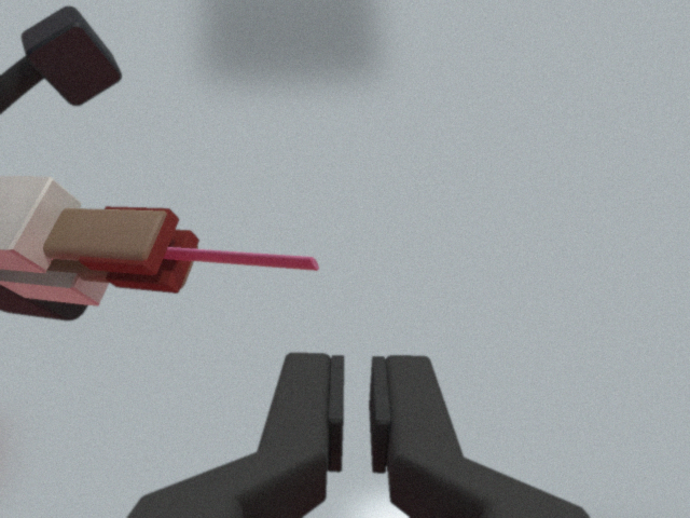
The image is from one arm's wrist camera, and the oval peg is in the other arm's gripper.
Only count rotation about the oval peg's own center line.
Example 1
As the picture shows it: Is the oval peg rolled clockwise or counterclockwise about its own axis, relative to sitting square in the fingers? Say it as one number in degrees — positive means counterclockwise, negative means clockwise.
0
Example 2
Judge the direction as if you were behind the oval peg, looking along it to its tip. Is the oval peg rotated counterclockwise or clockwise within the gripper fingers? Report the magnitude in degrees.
0°
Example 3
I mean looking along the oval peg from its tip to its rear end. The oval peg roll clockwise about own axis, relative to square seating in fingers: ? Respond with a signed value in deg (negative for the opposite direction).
0
